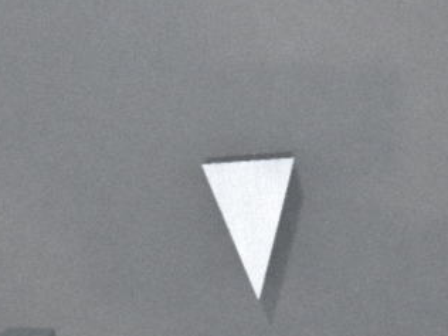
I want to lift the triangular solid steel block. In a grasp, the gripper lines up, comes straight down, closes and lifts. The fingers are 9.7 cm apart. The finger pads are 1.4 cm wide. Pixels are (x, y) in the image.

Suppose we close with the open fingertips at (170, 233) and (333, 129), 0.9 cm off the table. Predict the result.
It's held firmly, and lifts cleanly.
